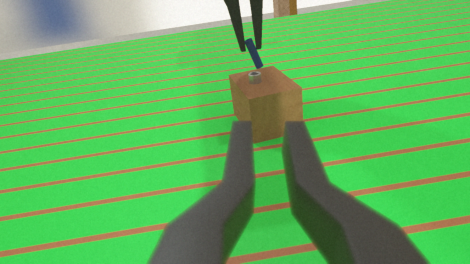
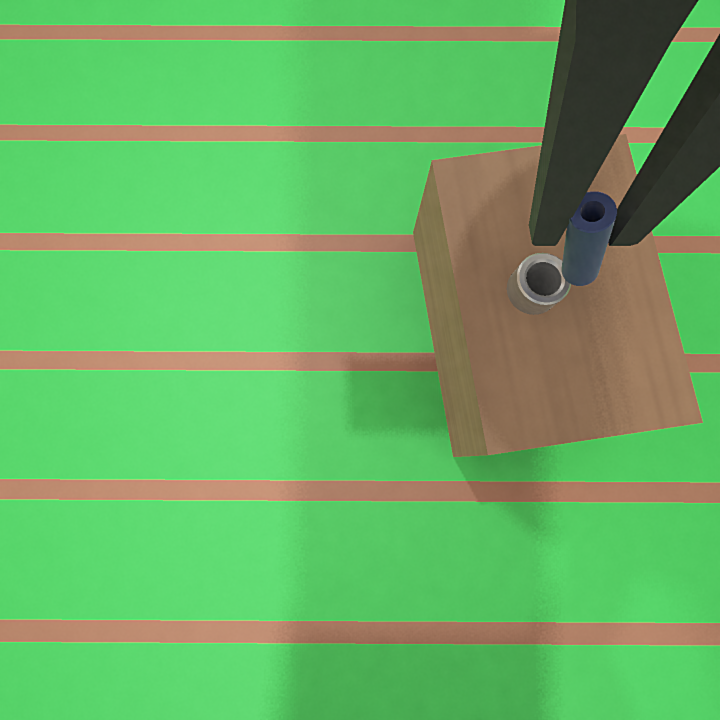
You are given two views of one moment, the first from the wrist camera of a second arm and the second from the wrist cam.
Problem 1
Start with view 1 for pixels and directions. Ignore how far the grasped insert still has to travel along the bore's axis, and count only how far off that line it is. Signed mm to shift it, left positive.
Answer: 5.4 mm
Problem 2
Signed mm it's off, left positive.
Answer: -5.4 mm
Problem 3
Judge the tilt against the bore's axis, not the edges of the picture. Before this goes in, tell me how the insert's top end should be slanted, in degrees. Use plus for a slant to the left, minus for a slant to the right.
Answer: -17.5°
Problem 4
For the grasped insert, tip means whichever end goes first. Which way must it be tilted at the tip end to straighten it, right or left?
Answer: left
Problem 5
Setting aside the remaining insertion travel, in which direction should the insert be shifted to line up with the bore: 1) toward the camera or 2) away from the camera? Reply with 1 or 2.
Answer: 1
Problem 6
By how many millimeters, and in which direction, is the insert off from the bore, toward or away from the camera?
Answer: 0.8 mm away from the camera
